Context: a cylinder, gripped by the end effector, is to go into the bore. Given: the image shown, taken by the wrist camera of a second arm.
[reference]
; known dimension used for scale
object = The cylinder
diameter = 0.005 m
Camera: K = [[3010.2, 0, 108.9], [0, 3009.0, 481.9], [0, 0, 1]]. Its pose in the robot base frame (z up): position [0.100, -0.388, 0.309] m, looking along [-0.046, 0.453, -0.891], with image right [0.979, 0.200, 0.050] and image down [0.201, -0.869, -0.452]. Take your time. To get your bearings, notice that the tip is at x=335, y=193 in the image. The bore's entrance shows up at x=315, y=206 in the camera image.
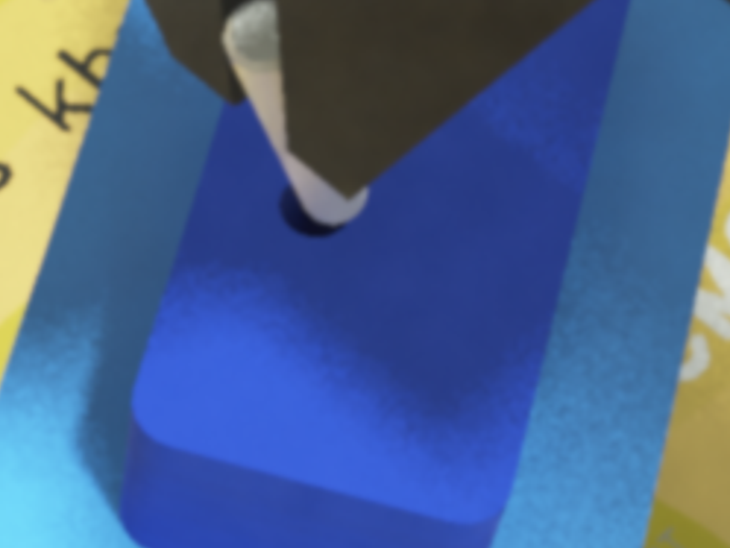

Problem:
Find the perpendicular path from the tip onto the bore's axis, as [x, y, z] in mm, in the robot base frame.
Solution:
[-1.3, 0.6, 0.0]
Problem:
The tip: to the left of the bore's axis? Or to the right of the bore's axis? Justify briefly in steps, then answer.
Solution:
Tip at x=335, y=193, bore at x=315, y=206
Gap along the axis ≈ 3.3 mm
Pushed straight in, it lands at x=329, y=216
Its miss has a component of 16.6 px right
Scale that way ≈ 13.21 px/mm
Offset = 16.6 / 13.21 = 1.3 mm
Final answer: Right
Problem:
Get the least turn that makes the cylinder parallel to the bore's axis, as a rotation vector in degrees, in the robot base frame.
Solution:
[-19, 11, 0]
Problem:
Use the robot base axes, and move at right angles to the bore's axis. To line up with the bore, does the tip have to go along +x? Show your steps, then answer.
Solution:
Move right ≈ -1.3 mm, along [1.00, -0.01, 0.00]
Move to the far side ≈ 0.6 mm, along [0.01, 1.00, 0.00]
x: -1.3 × 1.0 + 0.6 × 0.01 = -1.3 mm
Final answer: No
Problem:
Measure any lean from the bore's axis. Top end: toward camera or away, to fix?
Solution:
away
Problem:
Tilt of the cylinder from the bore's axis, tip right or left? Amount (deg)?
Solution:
Right, 10°
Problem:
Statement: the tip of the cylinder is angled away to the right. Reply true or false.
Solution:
true
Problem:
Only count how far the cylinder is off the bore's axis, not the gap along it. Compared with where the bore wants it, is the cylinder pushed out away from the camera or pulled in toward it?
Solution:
Pulled in
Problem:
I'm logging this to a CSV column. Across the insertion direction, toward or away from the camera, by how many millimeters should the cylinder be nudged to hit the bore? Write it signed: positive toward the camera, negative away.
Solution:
-0.6
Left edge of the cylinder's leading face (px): x=310, y=189
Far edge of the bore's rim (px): x=321, y=177
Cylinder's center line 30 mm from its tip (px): x=277, y=67
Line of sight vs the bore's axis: 33°
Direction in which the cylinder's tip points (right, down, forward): [0.20, 0.18, 0.96]
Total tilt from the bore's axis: 22°
